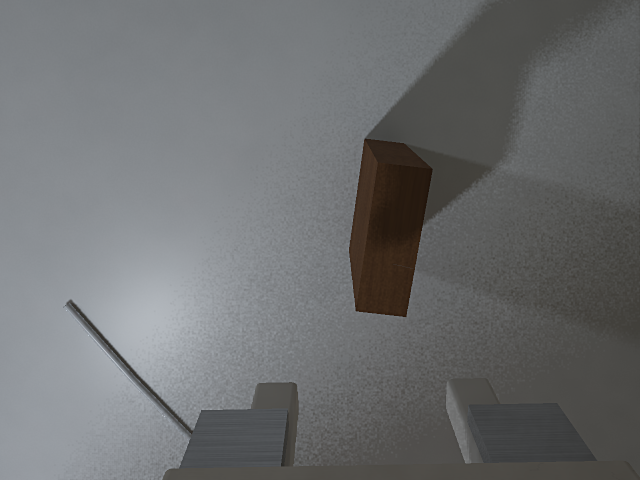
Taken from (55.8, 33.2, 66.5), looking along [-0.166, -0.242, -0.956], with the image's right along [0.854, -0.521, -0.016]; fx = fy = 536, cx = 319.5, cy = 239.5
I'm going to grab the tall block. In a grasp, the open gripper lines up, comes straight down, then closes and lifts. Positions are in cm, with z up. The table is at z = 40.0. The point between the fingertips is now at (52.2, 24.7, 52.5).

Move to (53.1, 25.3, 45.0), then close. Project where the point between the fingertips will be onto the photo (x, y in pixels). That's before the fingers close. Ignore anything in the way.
(370, 274)

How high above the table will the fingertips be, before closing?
5.0 cm

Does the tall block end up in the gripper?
Yes.
